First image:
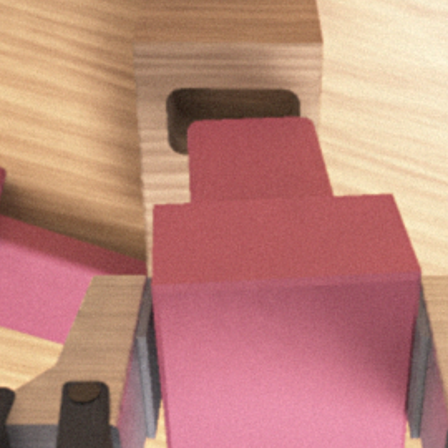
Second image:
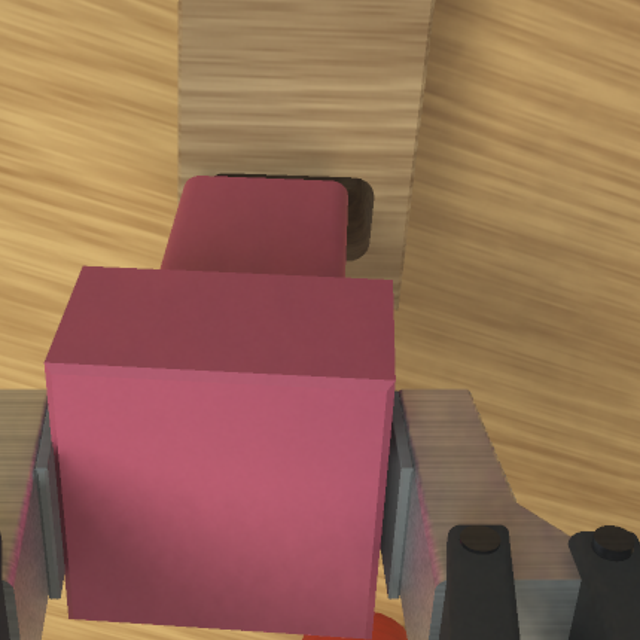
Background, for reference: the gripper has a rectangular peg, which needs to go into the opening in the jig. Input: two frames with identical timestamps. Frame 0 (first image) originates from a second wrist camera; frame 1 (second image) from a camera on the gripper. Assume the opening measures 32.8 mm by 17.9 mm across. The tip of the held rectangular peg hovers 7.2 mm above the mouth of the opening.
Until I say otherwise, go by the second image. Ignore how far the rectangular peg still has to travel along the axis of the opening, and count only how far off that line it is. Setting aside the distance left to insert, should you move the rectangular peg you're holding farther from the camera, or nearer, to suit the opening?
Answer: Farther
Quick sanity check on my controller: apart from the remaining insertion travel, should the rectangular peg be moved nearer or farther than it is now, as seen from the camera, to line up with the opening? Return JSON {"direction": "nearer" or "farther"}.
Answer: {"direction": "farther"}
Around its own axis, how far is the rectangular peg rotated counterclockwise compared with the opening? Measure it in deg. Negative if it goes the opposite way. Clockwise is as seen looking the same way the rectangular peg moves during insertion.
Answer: 1
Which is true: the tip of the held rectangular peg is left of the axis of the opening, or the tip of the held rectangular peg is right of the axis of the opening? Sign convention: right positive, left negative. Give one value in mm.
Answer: -4.3
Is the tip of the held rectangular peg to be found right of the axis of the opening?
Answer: no
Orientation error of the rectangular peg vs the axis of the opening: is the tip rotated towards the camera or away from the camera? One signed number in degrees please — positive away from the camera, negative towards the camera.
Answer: 0
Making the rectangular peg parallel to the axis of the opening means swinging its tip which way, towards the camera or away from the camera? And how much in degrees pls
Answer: 0°
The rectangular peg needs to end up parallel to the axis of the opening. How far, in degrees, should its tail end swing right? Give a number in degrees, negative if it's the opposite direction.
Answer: 4
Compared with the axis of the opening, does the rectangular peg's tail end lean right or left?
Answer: left
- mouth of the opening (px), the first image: (233, 122)
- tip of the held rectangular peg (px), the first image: (251, 148)
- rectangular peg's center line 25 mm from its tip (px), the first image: (259, 199)
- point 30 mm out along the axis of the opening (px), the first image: (231, 180)
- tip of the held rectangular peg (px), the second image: (264, 217)
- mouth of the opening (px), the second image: (287, 218)
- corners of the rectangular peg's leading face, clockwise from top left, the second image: (183, 174), (349, 181), (344, 258), (184, 251)
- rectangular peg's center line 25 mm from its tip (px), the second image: (254, 280)
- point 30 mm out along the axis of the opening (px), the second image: (289, 293)
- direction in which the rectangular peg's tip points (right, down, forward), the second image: [0.09, -0.57, 0.81]
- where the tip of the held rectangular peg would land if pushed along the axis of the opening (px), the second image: (265, 200)
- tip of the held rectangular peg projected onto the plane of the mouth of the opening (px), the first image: (251, 135)
